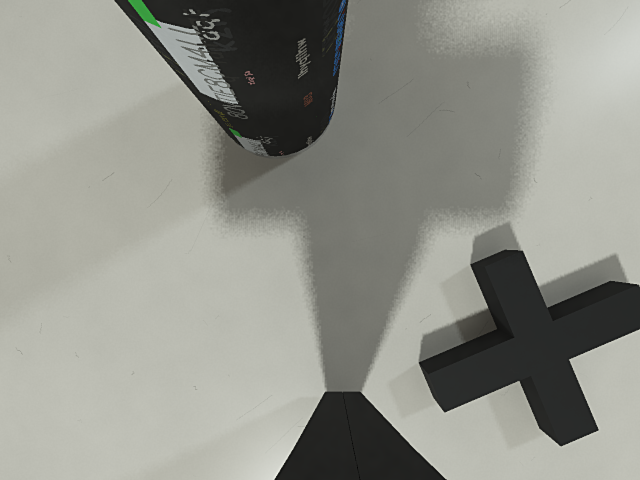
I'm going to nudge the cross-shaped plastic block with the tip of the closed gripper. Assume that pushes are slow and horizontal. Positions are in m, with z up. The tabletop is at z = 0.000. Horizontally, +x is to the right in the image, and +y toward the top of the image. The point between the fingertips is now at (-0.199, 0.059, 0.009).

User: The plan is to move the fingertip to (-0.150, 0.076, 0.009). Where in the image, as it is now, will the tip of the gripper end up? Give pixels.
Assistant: (458, 367)

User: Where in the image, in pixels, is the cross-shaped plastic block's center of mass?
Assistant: (531, 343)

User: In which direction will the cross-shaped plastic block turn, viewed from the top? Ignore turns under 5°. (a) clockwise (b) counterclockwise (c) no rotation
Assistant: c

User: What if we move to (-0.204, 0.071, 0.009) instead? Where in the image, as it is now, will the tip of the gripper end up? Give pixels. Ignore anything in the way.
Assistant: (331, 378)
